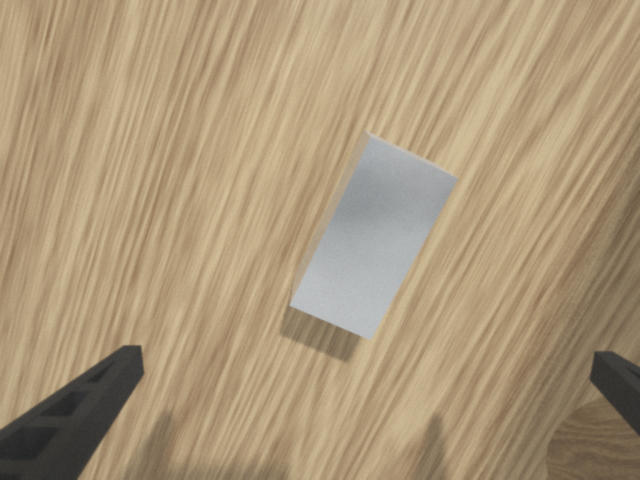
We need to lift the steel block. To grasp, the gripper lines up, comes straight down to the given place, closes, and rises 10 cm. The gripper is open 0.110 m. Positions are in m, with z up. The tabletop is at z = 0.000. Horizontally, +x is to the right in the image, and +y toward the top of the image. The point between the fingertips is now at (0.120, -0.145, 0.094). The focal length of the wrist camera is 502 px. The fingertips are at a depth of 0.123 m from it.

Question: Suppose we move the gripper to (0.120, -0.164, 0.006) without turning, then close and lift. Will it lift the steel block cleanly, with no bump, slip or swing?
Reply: No
